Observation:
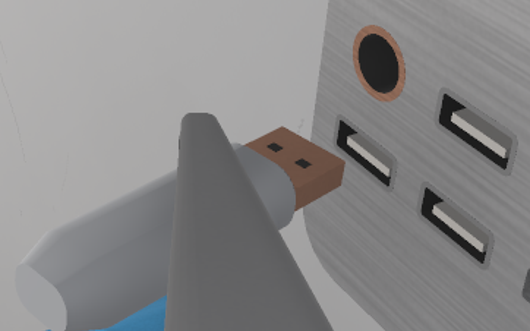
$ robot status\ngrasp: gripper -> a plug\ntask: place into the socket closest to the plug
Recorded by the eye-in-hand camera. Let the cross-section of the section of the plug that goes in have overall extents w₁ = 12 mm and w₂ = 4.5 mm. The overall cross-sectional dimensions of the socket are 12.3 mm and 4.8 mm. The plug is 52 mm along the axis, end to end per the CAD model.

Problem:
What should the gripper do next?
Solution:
Swing the plug's back end 7.5° toward the top of the picture and 12.3° further from the camera, pivoting on its leading end. Shift the plug 2.0 mm toward the bottom of the picture and 2.1 mm nearer to the camera. Then guide it straight in.
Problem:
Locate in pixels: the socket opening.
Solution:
[364, 152]
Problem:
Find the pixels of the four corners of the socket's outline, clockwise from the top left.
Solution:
[340, 118], [393, 160], [389, 187], [336, 144]
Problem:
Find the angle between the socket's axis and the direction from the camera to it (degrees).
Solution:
54.9
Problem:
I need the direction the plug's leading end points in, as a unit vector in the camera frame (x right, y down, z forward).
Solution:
[0.76, -0.29, 0.58]
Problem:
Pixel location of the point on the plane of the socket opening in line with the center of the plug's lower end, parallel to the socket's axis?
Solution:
[351, 142]
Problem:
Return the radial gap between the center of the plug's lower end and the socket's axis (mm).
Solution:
2.9
